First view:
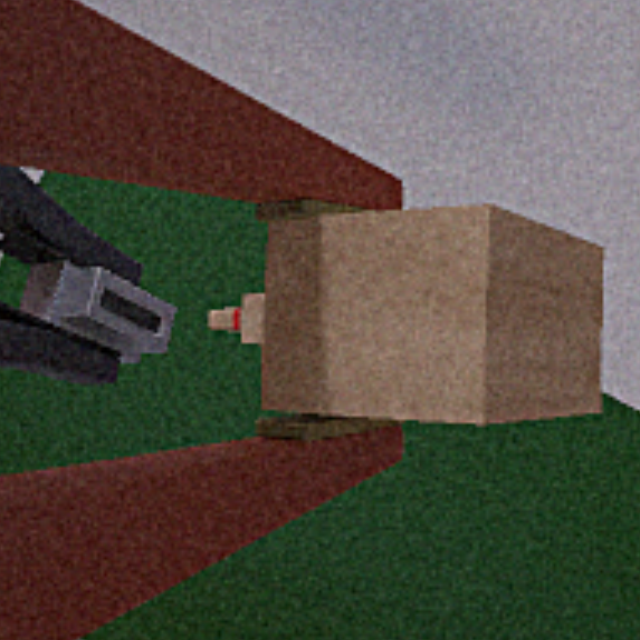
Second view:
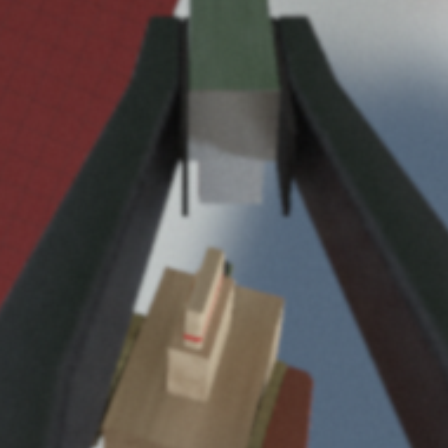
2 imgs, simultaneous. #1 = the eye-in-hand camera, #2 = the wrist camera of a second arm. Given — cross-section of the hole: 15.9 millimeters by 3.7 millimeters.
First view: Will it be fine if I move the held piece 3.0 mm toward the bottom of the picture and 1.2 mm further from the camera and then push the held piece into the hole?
Not yet. That move goes the wrong way. Roll the held piece 16.5° clockwise, as seen from its back end. Shift the held piece 3.0 mm toward the top of the picture and 1.2 mm further from the camera. Then push it straight in.
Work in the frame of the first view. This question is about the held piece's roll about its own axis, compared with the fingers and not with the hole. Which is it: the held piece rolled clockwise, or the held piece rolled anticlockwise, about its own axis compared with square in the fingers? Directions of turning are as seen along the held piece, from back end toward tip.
Clockwise
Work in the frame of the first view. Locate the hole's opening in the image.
[134, 311]
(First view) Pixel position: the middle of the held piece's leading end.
[240, 322]
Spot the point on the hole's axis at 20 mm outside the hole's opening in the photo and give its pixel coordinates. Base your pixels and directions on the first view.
[201, 306]
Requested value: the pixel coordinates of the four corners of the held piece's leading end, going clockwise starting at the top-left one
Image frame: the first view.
[209, 309], [269, 315], [268, 333], [209, 329]
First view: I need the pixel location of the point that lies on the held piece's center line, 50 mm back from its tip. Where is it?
[493, 322]
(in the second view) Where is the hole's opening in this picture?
[227, 154]
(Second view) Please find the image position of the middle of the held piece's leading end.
[205, 278]
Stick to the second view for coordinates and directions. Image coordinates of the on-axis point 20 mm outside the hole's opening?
[224, 238]
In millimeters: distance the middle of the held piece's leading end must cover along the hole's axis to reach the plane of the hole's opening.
30.9 mm
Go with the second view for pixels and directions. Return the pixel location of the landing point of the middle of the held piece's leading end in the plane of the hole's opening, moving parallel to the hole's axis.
[207, 154]
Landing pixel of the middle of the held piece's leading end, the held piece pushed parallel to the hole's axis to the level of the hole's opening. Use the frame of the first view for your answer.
[130, 327]
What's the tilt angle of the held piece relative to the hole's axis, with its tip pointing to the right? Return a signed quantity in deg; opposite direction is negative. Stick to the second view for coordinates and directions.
+2.2
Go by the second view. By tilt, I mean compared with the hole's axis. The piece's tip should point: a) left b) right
a
